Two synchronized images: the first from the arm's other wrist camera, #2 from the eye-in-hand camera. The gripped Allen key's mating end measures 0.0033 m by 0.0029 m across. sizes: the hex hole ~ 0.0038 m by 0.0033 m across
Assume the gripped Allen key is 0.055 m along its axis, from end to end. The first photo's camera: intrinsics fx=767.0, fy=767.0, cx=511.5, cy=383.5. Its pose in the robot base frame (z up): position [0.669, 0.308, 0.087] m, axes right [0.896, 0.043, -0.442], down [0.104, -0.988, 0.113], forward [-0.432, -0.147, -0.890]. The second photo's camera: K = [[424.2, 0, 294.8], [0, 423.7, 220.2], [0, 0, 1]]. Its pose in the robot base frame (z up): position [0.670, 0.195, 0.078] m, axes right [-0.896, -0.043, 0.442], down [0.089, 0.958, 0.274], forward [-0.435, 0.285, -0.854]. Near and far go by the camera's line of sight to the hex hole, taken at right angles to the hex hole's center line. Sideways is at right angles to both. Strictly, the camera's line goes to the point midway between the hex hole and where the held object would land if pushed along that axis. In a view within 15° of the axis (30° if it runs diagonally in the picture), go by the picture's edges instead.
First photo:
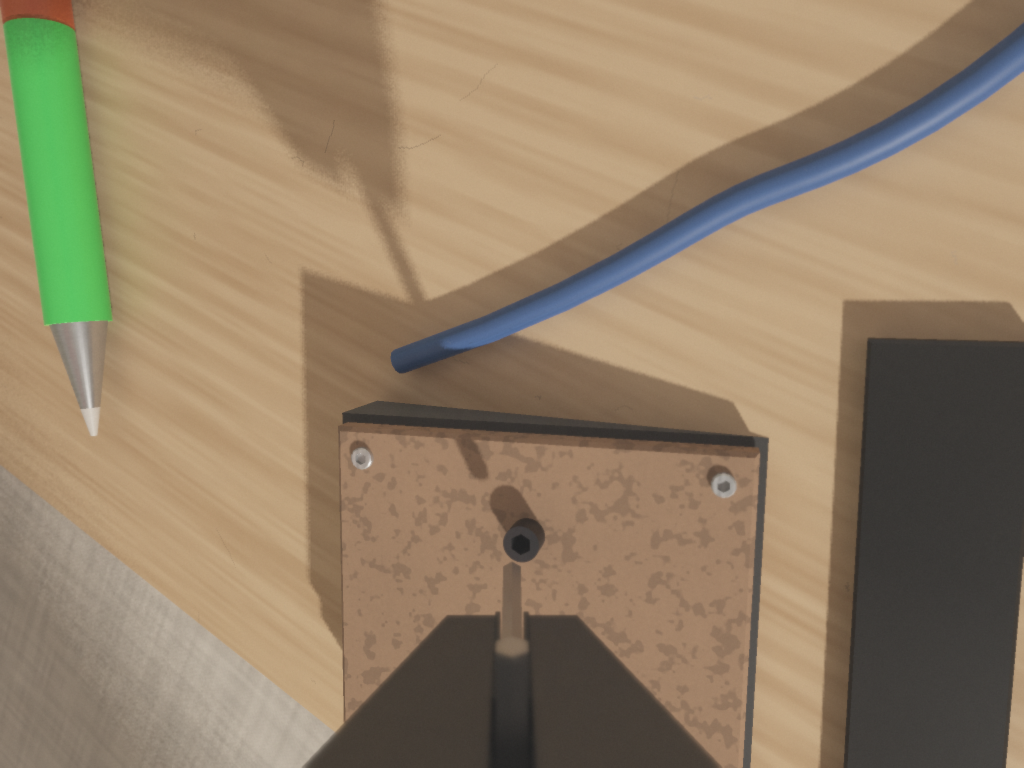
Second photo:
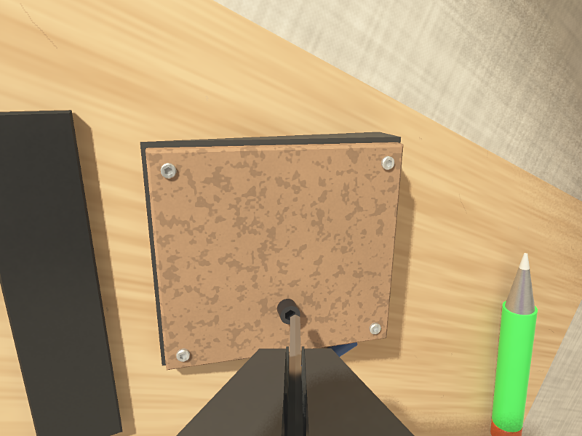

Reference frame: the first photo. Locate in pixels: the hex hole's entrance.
(520, 544)

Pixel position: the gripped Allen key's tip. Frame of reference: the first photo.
(511, 570)

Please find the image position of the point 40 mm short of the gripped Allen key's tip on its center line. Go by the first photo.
(511, 730)

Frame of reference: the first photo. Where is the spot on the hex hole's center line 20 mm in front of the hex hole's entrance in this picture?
(487, 588)

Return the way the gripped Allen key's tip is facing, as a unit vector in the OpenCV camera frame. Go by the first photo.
[0.00, -0.22, 0.98]

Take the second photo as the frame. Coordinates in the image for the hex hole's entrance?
(290, 315)

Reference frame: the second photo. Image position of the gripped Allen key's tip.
(295, 319)

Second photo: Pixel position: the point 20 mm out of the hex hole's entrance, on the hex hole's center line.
(308, 352)

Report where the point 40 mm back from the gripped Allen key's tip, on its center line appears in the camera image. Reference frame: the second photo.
(295, 406)

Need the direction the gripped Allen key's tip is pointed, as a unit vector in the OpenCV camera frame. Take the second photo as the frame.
[0.00, -0.22, 0.98]

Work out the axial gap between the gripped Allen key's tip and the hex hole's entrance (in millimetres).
6.4 mm

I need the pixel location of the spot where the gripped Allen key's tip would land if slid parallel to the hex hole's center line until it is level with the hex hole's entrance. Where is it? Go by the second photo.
(290, 308)

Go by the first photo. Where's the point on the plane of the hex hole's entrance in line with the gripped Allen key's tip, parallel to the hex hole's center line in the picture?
(521, 557)

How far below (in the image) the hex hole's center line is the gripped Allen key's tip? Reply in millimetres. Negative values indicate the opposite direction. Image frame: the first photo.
2.2

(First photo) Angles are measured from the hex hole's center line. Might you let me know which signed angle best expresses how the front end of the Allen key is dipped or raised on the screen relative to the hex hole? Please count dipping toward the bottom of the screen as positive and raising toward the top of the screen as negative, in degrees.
-5°

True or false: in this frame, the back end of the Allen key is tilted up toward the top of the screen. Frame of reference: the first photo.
False

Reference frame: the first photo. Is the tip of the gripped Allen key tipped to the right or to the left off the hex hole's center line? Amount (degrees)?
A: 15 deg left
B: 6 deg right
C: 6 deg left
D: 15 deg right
A

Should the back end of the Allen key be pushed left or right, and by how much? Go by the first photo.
Left, 15°

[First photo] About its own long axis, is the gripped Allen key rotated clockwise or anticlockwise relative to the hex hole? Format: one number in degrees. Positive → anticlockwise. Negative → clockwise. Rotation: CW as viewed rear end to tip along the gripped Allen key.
0

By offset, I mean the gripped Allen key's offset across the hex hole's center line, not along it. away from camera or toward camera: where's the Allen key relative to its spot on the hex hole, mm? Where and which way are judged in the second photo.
toward camera, 2.1 mm

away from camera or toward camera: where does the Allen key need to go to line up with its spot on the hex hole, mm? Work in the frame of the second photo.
away from camera, 2.1 mm

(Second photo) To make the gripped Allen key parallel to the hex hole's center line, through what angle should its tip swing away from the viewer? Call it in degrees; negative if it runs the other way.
-11

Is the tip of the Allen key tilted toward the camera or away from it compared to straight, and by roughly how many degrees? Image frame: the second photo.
Away from the camera, 11°
